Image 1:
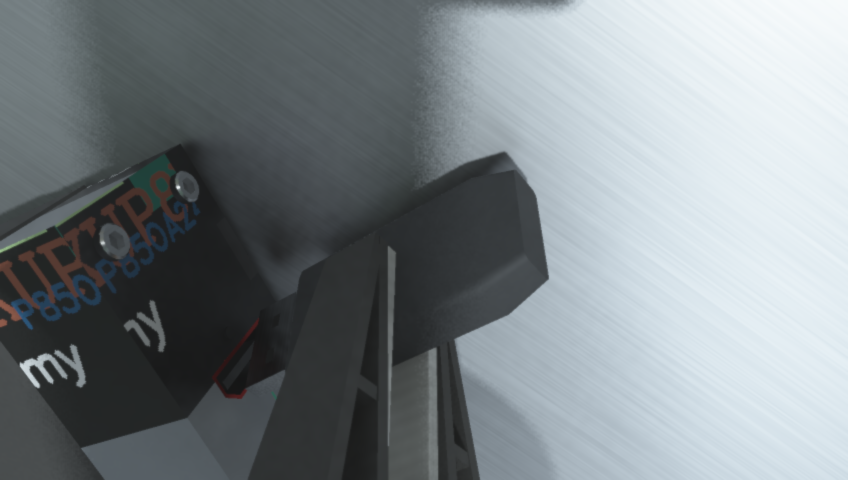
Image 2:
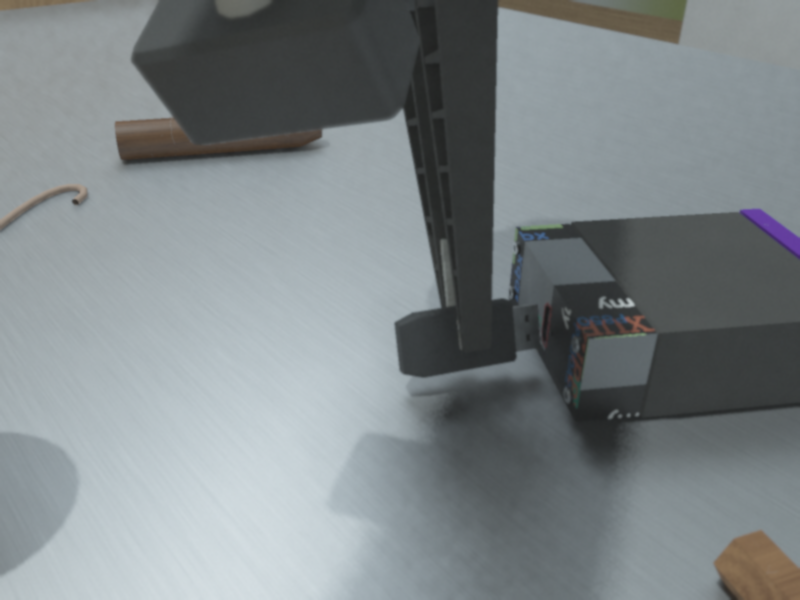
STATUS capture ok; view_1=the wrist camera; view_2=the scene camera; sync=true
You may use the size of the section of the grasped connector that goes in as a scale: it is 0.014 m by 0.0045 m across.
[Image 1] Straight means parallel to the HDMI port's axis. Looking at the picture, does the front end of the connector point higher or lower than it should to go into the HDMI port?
lower
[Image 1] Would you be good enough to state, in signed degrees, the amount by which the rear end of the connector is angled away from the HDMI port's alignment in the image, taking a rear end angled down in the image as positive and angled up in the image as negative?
-7.5°
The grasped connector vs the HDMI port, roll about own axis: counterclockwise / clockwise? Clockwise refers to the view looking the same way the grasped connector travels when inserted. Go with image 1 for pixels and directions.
counterclockwise
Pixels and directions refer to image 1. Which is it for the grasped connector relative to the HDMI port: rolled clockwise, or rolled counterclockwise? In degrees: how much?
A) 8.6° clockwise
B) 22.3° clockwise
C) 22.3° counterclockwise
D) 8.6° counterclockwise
C
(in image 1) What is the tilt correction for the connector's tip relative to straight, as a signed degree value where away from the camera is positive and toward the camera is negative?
-3.1°
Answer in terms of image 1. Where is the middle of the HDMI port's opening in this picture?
[246, 361]
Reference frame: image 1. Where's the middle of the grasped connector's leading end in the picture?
[262, 356]
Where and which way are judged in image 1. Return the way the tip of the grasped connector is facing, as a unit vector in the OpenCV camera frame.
[-0.80, 0.42, 0.42]
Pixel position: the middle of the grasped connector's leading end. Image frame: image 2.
[536, 324]
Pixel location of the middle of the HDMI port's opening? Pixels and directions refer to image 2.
[545, 323]
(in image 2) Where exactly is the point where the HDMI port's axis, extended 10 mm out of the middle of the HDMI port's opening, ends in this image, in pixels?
[515, 326]
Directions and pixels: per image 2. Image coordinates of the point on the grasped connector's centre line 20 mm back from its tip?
[477, 334]
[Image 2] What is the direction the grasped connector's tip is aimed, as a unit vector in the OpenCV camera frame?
[0.96, -0.15, 0.25]
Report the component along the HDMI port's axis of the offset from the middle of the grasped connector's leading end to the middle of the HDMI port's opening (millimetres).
3.1
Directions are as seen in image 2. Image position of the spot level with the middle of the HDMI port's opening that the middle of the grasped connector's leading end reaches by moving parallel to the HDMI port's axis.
[546, 324]
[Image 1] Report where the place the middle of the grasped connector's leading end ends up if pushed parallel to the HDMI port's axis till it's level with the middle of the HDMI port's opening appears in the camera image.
[246, 361]
